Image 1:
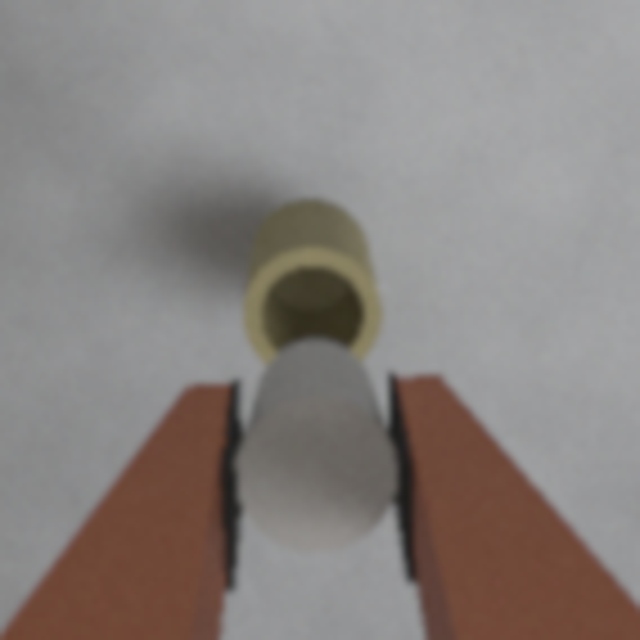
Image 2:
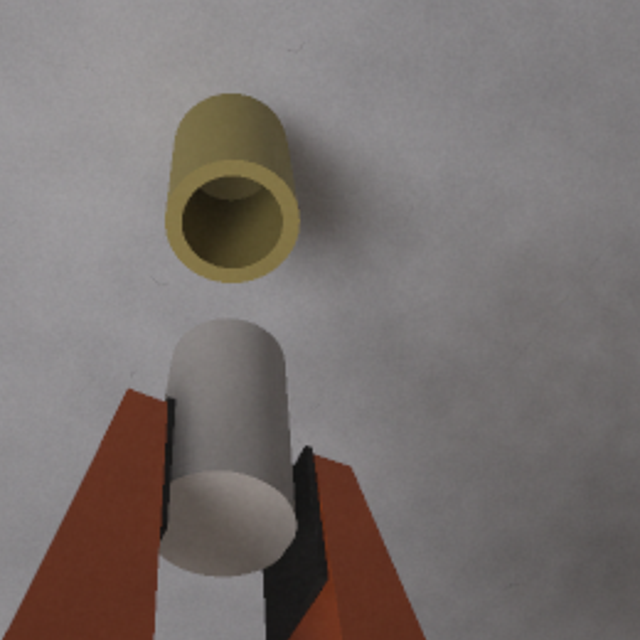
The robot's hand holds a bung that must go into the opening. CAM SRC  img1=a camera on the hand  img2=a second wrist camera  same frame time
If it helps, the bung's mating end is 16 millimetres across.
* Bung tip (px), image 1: (315,397)
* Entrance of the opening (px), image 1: (312,315)
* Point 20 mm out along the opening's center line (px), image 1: (314,357)
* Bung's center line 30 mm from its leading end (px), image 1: (316,473)
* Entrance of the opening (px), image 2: (232,223)
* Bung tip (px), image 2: (228,364)
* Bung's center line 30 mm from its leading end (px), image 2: (219,524)
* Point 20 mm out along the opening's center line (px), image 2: (233,276)
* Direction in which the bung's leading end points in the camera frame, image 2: [0.04, -0.42, 0.91]
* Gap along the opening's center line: 42.2 mm
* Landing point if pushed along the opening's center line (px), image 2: (227,234)
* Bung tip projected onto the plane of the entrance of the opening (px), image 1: (311,301)
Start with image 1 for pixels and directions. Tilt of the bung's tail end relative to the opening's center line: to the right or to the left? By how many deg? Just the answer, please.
0°
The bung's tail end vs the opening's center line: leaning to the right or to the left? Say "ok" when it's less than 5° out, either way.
ok
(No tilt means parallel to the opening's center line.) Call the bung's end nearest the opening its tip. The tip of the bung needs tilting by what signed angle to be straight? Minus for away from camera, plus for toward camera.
+6°
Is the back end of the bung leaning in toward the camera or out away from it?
toward
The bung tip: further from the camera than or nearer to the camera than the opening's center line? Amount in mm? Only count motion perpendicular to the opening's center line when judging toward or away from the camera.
Nearer, 2.3 mm
